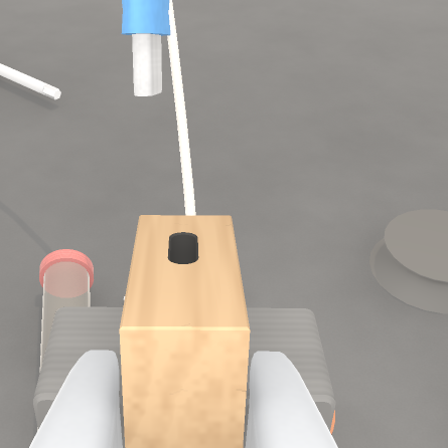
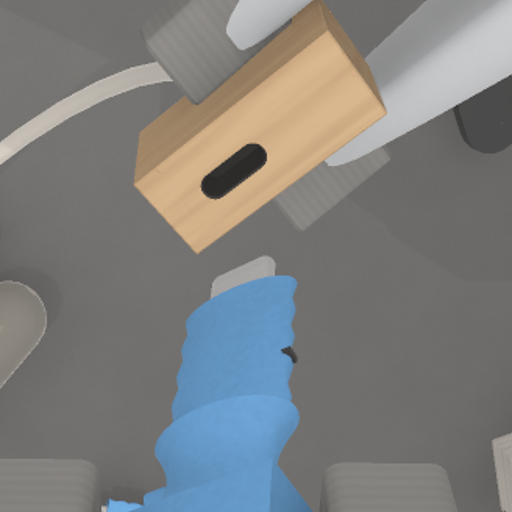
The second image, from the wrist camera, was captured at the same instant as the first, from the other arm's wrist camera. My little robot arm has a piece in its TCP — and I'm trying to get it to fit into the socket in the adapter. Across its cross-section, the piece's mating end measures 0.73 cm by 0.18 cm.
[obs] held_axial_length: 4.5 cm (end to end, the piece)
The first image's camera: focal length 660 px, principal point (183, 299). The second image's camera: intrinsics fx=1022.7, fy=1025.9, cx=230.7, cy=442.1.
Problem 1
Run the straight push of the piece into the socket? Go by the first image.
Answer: No. Swing the piece's back end 8 deg toward the camera, pivoting on its tip. Turn it 8 deg counterclockwise, as seen from its back end. Shift the piece 3.5 mm right and 2.2 mm toward the camera. Then guide it straight in.
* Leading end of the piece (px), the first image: (148, 94)
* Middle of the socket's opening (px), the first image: (183, 247)
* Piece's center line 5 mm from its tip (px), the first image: (147, 41)
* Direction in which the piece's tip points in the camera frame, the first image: [0.01, 0.94, 0.35]
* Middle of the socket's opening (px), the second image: (233, 171)
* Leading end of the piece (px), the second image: (243, 272)
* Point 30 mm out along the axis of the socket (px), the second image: (242, 307)
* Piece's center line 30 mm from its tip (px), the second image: (220, 478)
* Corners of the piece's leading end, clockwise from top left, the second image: (210, 279), (269, 252), (278, 265), (219, 292)
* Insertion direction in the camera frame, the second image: [-0.02, -0.62, 0.79]
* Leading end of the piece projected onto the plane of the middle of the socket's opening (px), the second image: (239, 205)
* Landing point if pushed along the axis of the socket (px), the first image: (151, 239)
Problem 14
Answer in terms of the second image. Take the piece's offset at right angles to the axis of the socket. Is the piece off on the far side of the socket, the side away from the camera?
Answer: Yes
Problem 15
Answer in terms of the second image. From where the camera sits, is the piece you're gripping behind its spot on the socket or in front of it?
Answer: Behind
